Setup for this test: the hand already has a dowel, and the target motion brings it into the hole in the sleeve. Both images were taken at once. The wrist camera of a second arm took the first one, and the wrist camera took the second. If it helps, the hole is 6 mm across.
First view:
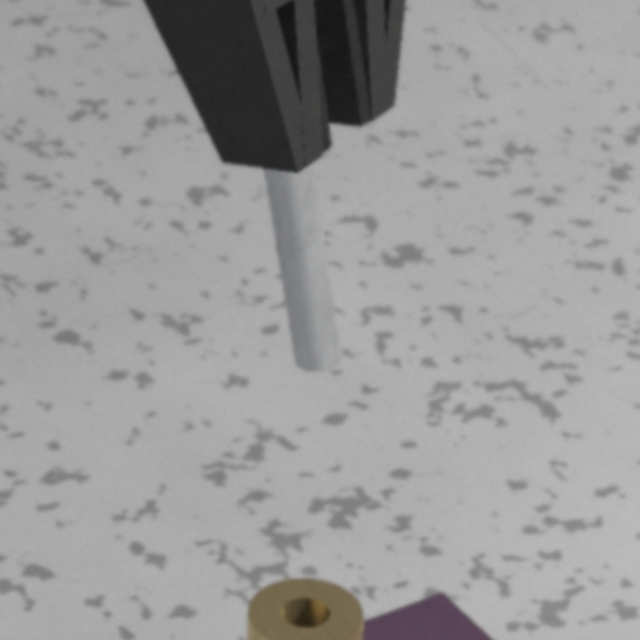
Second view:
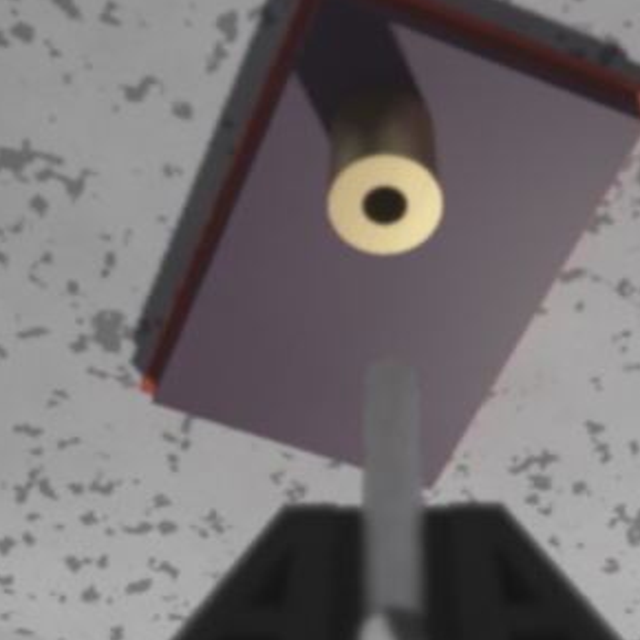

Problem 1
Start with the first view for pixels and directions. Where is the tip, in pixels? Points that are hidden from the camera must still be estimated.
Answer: (319, 361)

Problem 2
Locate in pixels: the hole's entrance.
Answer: (305, 612)

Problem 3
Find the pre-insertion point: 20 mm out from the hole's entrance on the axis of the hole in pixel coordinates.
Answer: (312, 480)

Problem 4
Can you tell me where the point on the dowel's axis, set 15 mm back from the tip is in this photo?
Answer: (300, 242)

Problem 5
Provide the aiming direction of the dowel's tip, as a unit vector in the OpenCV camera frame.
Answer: [0.12, 0.85, 0.51]

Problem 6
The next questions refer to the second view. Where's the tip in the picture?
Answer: (391, 380)

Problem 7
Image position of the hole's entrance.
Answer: (384, 205)

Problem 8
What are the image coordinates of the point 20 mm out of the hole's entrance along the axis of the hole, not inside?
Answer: (387, 293)

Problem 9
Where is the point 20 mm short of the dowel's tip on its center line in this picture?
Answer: (392, 471)

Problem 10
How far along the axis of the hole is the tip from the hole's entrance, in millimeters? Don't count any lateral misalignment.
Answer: 36.7 mm

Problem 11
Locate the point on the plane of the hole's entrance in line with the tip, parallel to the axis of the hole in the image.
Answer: (385, 205)

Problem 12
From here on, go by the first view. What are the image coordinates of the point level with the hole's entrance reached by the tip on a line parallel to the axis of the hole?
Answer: (306, 612)

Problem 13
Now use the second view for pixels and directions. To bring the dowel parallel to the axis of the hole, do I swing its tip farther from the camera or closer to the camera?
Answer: Closer

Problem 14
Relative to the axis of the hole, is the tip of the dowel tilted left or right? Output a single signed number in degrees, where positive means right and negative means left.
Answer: 0
